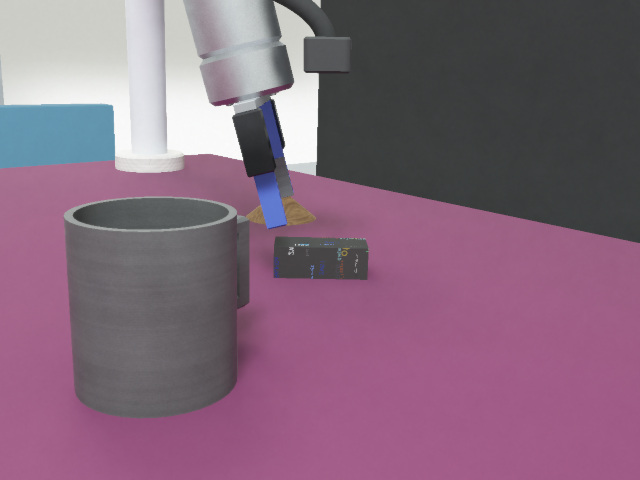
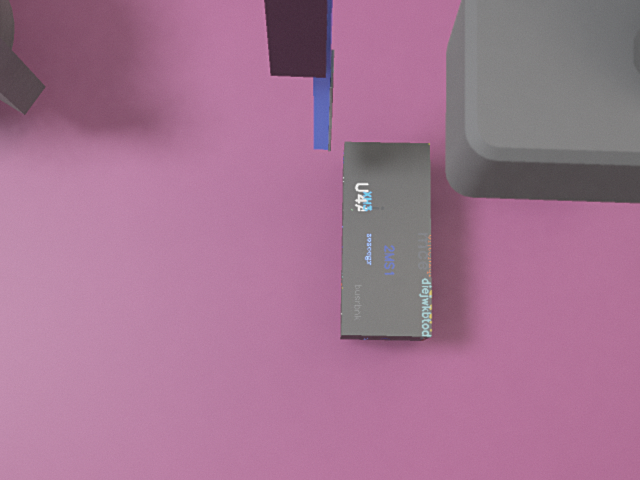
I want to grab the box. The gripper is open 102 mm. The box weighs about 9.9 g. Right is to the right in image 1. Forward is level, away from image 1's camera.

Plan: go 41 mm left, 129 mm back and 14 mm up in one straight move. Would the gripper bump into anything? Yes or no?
Yes
